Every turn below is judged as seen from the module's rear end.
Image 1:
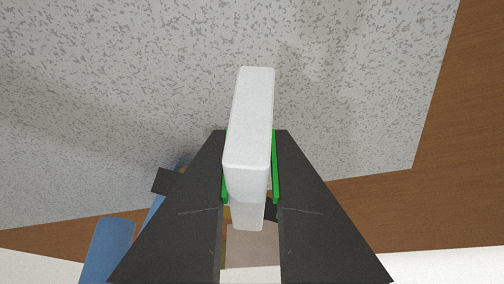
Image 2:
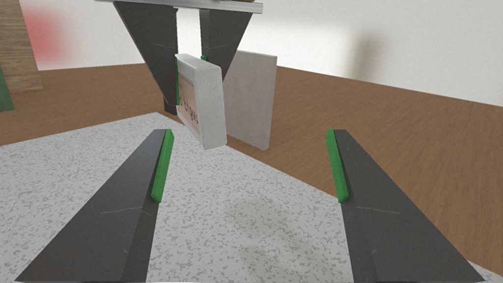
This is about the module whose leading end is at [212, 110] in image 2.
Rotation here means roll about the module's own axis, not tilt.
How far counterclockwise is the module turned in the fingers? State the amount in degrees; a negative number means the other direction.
-5
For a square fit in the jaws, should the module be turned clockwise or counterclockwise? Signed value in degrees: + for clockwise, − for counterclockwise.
-5
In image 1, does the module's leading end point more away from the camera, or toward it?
Away
